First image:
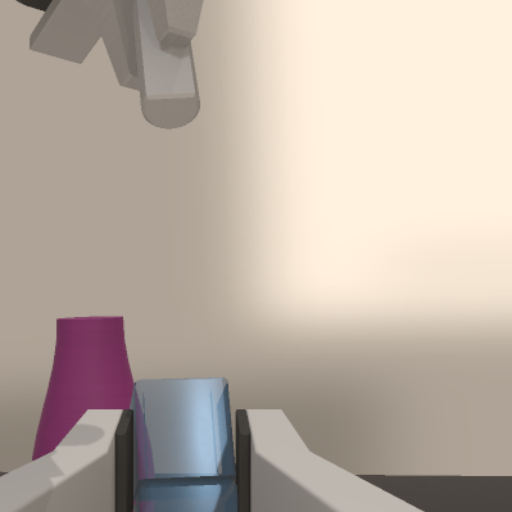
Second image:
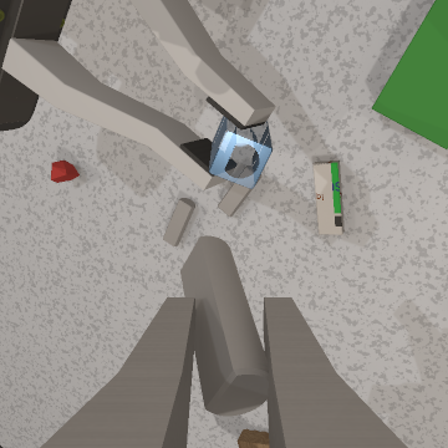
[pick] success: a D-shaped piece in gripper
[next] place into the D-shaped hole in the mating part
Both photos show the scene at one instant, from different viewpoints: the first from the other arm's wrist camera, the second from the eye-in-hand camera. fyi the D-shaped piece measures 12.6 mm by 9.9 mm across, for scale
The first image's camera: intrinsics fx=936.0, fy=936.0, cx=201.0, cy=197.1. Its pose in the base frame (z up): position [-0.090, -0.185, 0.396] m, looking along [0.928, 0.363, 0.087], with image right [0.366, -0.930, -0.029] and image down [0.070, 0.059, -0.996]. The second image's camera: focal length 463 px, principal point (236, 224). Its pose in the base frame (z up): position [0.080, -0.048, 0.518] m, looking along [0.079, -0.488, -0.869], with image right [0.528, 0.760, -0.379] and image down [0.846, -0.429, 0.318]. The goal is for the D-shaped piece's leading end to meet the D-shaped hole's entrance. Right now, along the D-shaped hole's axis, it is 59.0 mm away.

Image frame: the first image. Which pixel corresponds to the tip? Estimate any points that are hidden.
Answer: (171, 109)
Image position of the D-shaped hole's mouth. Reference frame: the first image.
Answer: (177, 392)
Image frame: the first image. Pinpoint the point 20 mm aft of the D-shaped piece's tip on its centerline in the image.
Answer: (164, 50)
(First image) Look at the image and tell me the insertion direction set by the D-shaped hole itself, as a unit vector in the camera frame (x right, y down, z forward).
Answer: [0.07, 0.87, -0.49]
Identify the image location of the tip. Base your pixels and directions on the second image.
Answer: (203, 256)
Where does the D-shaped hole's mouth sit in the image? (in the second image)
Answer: (240, 161)
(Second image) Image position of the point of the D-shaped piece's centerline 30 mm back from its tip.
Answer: (230, 364)
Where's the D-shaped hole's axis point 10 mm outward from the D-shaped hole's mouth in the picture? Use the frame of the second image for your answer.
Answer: (240, 173)
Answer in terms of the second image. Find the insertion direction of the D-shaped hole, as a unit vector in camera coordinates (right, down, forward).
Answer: [0.00, -0.52, 0.86]
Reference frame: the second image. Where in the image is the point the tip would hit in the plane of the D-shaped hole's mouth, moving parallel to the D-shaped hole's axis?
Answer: (214, 154)
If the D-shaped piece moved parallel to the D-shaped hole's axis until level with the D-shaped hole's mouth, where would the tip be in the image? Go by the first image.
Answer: (189, 376)
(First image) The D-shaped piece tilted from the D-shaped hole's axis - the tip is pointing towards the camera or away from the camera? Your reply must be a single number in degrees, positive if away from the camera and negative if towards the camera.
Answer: -13.2
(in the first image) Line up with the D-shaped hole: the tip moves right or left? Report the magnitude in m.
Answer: Left, 0.0024 m
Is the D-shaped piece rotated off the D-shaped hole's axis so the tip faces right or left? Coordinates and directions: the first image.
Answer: Right
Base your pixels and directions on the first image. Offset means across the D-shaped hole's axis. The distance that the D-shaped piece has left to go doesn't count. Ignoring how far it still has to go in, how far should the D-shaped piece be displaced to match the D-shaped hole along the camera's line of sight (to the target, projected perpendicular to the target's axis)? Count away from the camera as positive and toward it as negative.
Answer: +8.7 mm
